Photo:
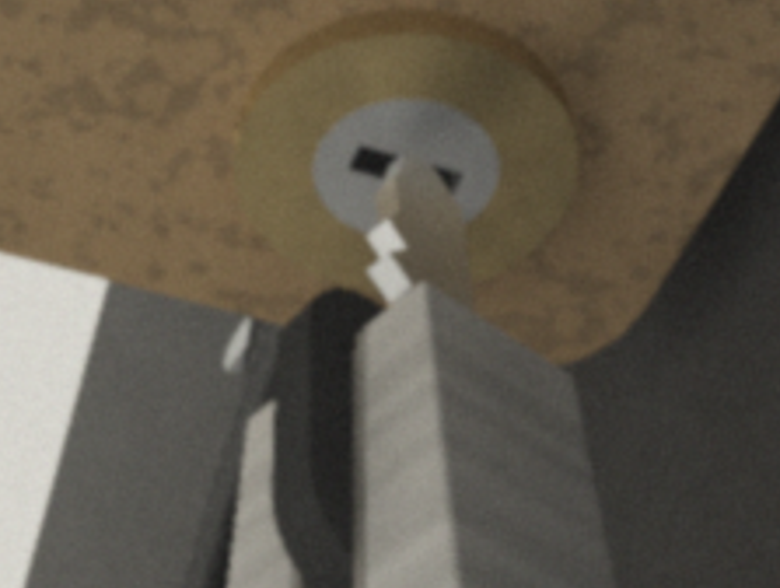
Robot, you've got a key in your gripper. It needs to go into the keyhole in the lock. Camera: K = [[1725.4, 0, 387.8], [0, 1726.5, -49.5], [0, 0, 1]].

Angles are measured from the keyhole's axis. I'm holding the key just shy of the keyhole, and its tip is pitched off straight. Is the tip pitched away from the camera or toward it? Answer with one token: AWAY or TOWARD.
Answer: AWAY
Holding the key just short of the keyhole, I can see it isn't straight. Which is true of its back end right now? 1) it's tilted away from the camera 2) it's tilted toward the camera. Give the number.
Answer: 2
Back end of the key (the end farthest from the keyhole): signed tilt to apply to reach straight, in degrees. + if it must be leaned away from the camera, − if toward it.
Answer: 5°
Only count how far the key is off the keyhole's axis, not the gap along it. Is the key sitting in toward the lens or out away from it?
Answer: in
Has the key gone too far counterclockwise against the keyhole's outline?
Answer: No
